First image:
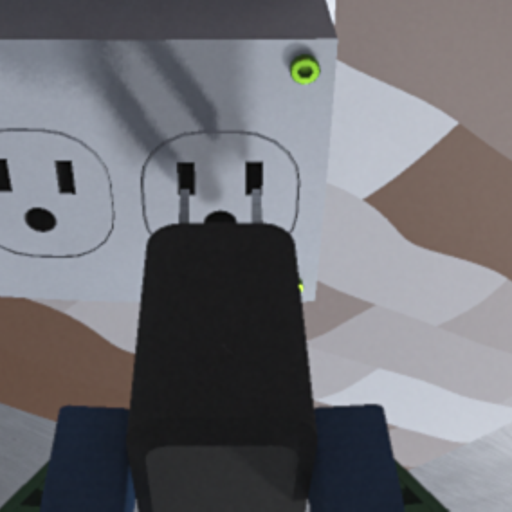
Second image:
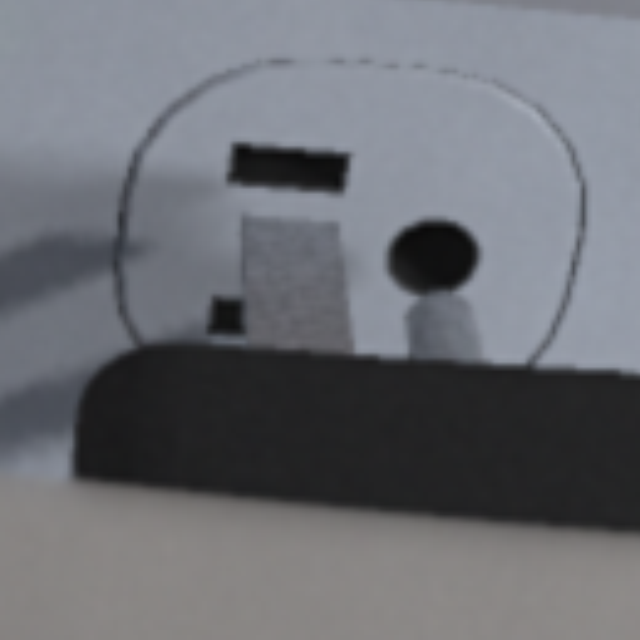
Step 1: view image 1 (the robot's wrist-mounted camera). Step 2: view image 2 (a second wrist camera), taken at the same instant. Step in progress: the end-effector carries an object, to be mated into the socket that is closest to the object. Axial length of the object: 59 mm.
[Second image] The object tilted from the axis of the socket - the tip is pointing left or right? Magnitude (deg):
0°
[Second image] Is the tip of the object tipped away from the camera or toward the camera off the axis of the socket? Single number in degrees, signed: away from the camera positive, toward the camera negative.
0
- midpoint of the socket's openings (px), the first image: (220, 200)
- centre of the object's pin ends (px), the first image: (220, 223)
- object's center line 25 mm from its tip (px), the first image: (221, 323)
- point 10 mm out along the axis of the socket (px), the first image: (220, 234)
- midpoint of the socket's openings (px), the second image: (350, 252)
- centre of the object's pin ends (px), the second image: (353, 310)
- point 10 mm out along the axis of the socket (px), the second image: (360, 335)
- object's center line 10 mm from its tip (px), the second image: (364, 400)
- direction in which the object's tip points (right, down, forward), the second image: [-0.09, -0.44, 0.89]
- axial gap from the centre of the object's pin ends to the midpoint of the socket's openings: 7 mm
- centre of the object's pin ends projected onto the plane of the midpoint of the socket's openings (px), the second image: (345, 251)
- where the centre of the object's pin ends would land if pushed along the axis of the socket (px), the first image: (220, 198)
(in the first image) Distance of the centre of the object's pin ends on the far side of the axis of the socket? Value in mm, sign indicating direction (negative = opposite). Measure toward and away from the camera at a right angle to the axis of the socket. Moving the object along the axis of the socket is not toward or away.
0
